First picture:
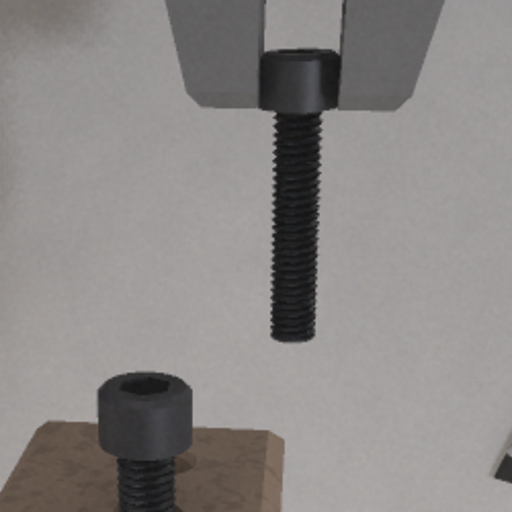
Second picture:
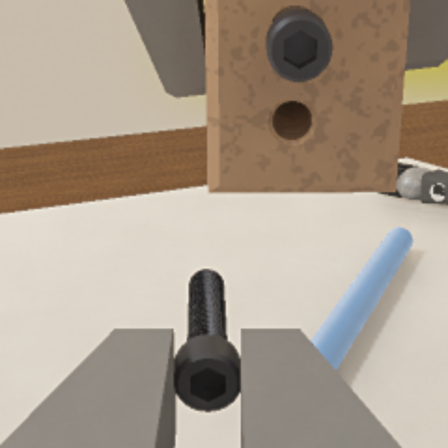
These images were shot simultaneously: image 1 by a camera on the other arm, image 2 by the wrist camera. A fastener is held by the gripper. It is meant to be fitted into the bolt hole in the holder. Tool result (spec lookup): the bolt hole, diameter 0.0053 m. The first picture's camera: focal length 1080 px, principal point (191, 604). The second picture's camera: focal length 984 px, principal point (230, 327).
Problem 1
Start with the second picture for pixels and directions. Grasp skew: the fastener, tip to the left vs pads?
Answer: Yes

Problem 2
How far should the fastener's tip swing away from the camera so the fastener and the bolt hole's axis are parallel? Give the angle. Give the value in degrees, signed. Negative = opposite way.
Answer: 0

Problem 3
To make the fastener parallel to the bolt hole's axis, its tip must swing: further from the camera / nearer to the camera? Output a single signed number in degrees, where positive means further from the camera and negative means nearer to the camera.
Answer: 0

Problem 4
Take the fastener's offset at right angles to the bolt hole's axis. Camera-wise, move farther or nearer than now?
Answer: Nearer

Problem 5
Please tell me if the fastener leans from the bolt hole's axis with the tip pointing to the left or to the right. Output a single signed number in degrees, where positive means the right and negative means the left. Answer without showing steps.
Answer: -2

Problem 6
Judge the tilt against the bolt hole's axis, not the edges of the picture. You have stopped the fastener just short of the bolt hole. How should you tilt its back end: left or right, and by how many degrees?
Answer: Left, 2°

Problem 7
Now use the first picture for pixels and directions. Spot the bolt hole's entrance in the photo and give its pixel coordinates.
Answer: (163, 460)

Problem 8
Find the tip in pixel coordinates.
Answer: (292, 336)

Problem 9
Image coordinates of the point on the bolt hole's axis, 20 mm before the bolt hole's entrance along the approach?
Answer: (161, 245)

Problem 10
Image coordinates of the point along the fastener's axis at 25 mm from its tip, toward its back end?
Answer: (299, 80)

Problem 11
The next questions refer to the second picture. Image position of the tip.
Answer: (206, 284)

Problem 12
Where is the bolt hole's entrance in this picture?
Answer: (292, 121)

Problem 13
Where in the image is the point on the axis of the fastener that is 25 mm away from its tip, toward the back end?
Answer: (207, 373)

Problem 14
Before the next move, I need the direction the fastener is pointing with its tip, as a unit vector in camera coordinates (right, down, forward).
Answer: [-0.03, -0.45, 0.89]

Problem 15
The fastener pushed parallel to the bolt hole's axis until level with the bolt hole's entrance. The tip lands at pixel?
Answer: (207, 267)

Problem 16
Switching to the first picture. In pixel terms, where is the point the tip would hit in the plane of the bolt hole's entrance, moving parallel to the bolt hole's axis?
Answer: (289, 388)
